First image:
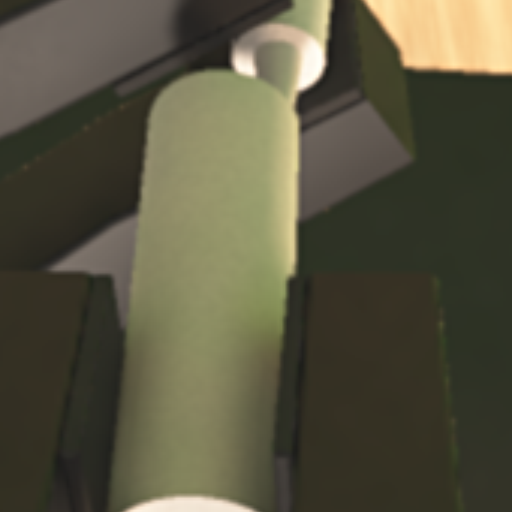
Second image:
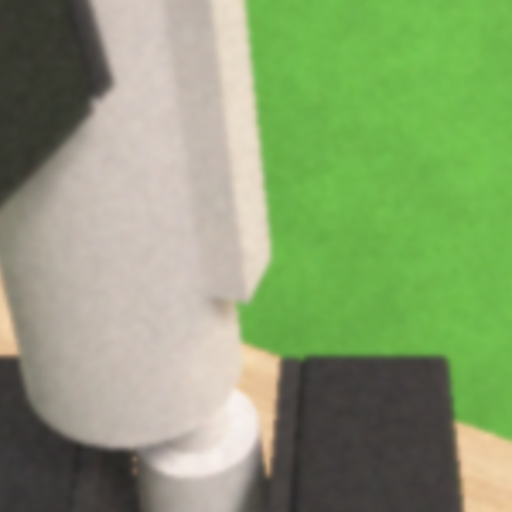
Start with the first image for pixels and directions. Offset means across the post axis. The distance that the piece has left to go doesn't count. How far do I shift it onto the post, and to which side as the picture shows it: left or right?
4 mm to the right
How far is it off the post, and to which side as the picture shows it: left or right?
4 mm to the left
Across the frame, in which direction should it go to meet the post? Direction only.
right
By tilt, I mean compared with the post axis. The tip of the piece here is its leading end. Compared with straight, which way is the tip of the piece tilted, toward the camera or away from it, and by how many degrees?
Away from the camera, 1.6°
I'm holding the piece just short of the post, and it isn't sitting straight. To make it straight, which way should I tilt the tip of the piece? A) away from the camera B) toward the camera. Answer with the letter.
B
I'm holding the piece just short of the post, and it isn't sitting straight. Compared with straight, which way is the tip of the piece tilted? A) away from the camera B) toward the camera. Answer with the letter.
A
